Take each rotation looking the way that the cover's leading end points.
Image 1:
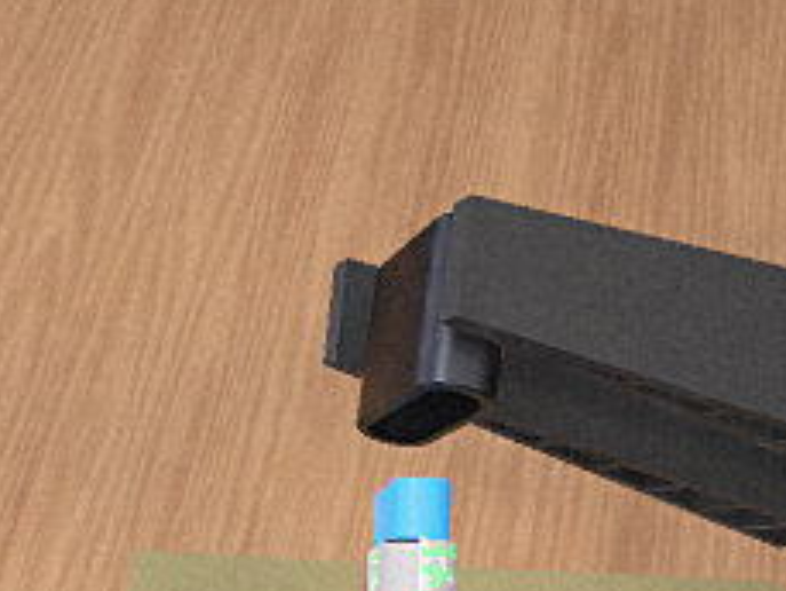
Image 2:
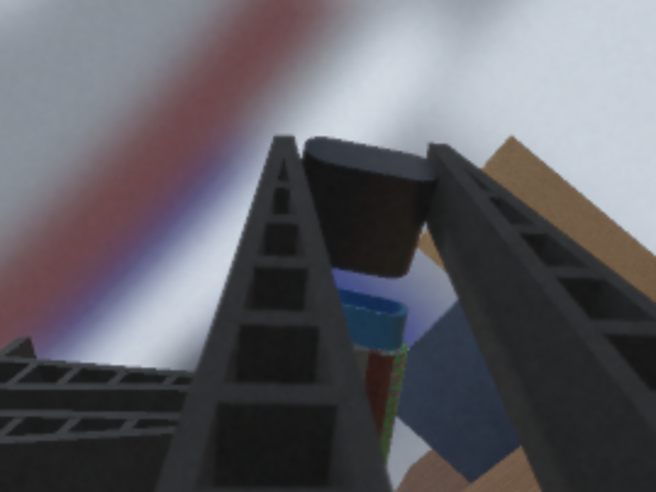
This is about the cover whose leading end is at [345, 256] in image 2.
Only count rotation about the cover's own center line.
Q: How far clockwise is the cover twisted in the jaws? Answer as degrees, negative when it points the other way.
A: 5.4
